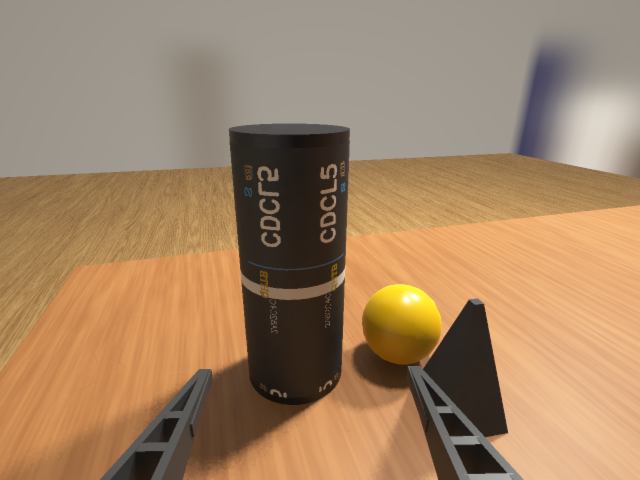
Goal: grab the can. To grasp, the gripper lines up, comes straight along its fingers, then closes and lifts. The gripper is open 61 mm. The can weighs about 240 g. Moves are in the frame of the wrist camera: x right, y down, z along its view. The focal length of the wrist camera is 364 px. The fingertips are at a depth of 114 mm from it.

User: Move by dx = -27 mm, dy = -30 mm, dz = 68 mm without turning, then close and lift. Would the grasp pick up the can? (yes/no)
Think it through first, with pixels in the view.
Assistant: Open fingertips: (198, 263) and (320, 262)
Their height above the table: 69 mm
Way in: a finger hits the can at (322, 276).
Answer: no
